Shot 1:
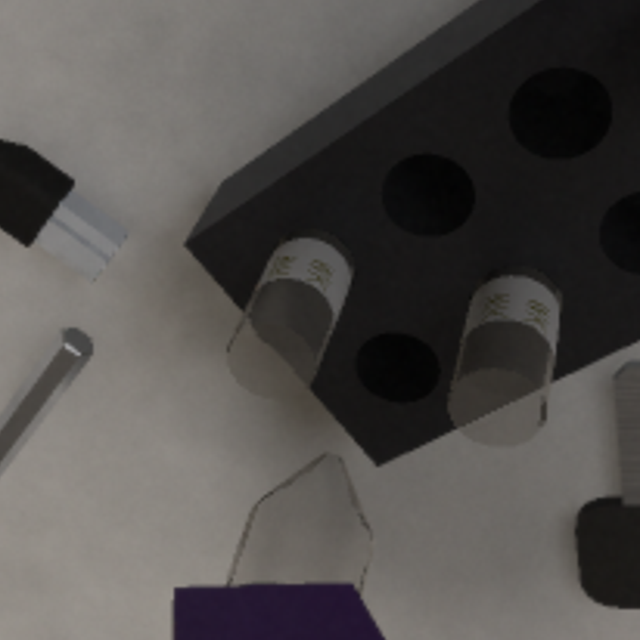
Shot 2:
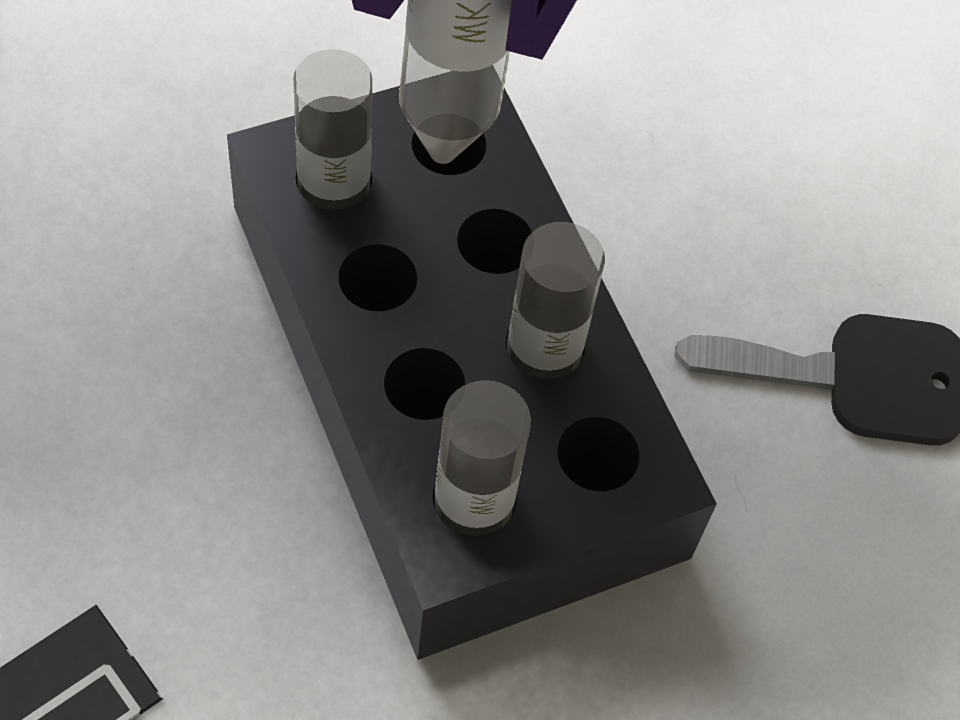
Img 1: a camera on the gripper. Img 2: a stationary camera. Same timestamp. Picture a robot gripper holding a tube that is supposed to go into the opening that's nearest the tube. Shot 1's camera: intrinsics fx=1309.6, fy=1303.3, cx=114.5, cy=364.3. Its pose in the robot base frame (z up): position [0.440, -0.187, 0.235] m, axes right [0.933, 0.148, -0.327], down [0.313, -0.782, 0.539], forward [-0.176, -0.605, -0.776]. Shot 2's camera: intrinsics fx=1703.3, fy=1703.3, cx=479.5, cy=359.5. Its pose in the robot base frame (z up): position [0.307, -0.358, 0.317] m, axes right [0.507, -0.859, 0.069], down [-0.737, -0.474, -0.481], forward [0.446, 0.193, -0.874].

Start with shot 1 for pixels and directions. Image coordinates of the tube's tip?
[330, 464]
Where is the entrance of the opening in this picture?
[427, 196]
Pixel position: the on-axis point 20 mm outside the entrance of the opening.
[409, 252]
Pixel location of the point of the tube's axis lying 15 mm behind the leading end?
[306, 546]
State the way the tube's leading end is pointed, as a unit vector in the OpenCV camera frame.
[0.31, -0.56, 0.77]
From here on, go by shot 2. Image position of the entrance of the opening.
[424, 383]
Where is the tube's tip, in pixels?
[442, 153]
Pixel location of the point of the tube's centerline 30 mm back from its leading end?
[460, 21]
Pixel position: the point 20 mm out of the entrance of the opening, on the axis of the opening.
[429, 331]
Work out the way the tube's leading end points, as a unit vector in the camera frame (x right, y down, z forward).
[-0.10, 0.49, 0.87]
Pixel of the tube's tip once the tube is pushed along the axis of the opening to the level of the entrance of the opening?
[422, 388]
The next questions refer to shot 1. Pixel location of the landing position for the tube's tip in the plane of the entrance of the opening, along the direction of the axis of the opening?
[420, 195]
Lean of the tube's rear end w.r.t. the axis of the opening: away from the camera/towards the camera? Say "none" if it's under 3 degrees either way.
none
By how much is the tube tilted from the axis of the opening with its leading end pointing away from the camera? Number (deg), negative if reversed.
-1
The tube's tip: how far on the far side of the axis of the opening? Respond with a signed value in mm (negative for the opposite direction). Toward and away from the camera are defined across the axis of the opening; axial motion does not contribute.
0.3
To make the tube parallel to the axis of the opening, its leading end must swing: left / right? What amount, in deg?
Right, 1 degree
